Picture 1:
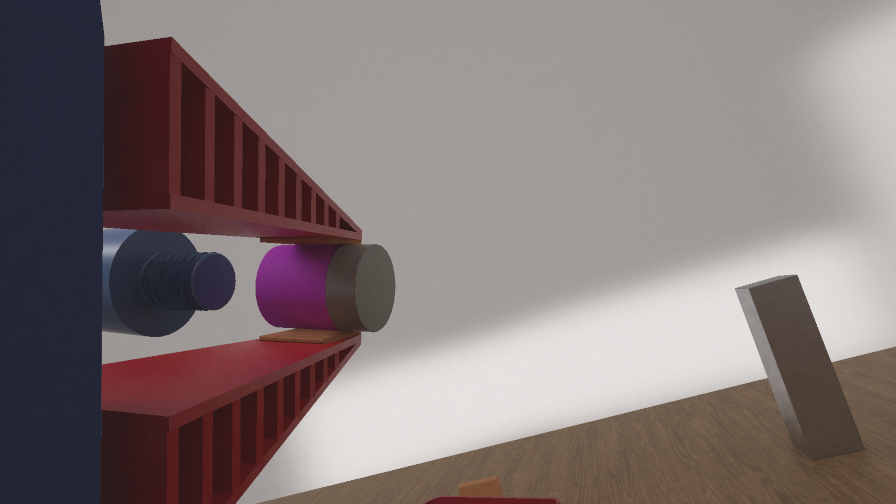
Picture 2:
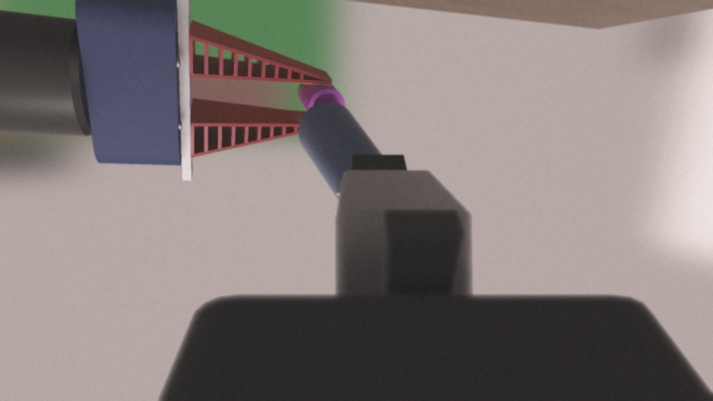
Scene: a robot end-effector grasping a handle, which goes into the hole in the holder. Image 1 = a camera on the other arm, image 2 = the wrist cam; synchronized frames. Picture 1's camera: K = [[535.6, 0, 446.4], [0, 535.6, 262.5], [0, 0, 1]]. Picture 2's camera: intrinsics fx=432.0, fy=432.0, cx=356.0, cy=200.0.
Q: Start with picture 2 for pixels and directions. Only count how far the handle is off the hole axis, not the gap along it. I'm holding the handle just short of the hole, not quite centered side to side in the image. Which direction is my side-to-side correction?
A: Rightward.
